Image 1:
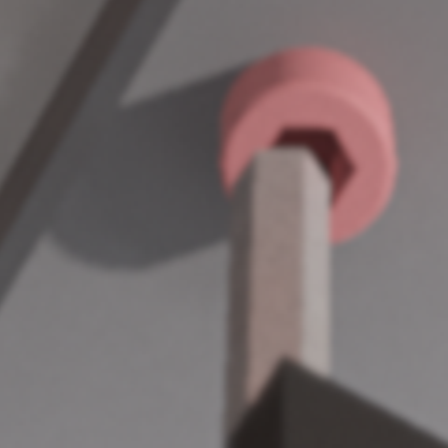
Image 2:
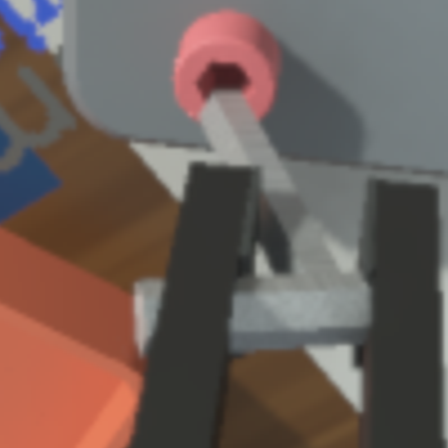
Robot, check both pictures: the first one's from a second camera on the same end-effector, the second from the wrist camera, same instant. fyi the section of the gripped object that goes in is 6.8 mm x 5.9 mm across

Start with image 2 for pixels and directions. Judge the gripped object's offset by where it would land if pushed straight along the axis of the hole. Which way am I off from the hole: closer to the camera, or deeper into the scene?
Deeper into the scene.
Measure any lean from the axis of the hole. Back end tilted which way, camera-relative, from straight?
Toward the camera.
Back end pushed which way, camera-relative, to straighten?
Away from the camera.
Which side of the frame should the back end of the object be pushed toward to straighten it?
Left
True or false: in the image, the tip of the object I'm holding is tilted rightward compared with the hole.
False
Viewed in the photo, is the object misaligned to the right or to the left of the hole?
Right
